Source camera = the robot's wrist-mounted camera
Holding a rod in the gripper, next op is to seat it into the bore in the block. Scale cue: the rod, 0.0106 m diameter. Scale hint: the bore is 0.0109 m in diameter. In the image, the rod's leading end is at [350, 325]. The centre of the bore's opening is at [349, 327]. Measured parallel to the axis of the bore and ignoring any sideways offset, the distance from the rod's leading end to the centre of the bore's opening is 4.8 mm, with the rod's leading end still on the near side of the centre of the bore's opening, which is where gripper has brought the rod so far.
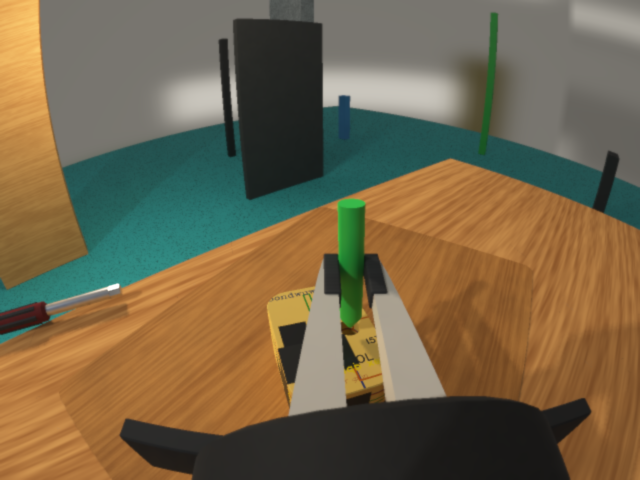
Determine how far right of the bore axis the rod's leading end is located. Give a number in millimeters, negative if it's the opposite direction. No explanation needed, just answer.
0.4

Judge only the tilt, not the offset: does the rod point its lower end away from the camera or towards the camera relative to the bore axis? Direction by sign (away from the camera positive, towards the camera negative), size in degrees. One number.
-4.0

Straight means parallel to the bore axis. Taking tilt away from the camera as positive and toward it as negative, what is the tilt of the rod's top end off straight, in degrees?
+4.0°

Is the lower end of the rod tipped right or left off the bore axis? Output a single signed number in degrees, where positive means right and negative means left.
2.2

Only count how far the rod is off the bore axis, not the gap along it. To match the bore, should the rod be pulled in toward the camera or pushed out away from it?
Pushed out

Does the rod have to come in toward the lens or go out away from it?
out

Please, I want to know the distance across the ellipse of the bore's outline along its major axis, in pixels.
22 px

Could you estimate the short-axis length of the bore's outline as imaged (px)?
16 px

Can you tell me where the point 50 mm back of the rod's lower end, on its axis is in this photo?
[351, 229]

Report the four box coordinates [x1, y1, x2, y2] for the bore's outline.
[338, 319, 360, 335]

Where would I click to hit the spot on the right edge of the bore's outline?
[360, 328]

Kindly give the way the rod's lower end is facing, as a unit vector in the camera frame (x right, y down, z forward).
[0.04, 0.89, 0.44]

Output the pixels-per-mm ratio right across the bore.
2.0

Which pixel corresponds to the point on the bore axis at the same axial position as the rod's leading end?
[349, 320]

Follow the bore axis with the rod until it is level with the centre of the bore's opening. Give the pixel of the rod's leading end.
[349, 332]
